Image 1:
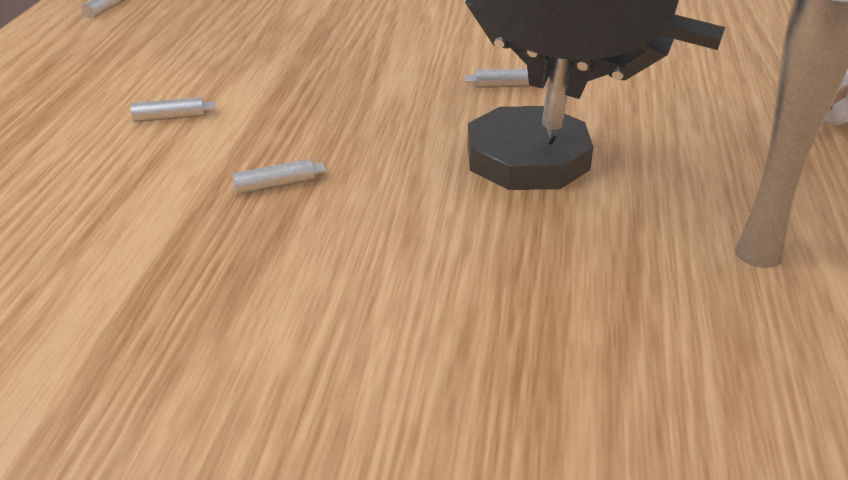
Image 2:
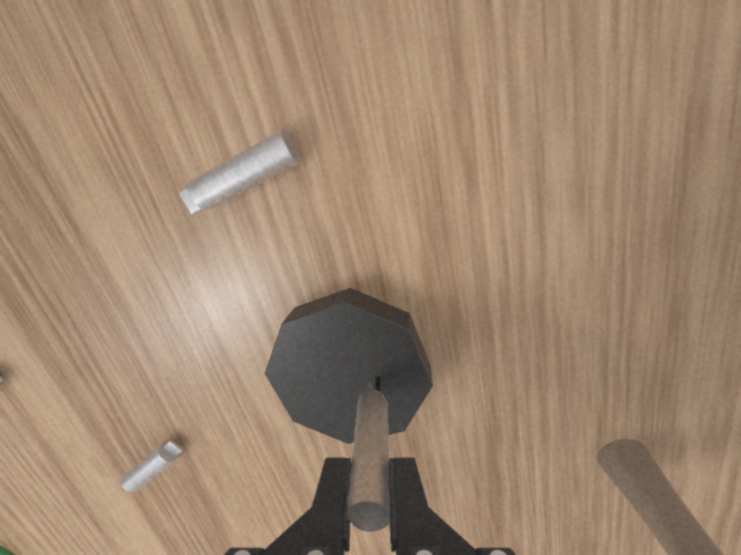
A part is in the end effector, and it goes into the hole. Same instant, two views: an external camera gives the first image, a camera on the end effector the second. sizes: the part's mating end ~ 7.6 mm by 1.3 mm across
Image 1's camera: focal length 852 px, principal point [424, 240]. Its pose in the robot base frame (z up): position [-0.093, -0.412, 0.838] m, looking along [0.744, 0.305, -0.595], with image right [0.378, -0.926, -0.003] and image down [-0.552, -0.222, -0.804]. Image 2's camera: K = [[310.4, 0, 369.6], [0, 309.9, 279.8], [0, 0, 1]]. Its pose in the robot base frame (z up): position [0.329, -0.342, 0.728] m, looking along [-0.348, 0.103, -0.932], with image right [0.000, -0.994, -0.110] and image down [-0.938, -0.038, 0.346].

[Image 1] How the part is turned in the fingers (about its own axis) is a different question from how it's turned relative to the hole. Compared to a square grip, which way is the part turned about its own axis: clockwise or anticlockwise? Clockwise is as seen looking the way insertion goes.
Anticlockwise

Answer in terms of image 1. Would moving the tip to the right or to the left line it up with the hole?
Right

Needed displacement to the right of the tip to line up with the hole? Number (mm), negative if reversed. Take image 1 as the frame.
+1

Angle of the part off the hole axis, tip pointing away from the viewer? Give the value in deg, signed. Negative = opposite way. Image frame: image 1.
+1.2

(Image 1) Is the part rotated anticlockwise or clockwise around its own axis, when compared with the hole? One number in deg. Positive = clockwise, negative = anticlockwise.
-27.1

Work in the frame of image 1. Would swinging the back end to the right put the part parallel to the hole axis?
No
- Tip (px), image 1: [549, 134]
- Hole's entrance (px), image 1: [552, 140]
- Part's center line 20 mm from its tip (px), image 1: [556, 96]
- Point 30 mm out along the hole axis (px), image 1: [557, 81]
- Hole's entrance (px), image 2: [378, 386]
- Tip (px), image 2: [373, 390]
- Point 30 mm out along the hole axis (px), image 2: [368, 460]
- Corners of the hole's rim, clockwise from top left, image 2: [376, 377], [380, 377], [380, 395], [375, 395]
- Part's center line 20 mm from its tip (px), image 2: [371, 437]
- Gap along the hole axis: 3 mm
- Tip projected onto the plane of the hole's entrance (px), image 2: [374, 385]
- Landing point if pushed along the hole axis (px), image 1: [549, 139]
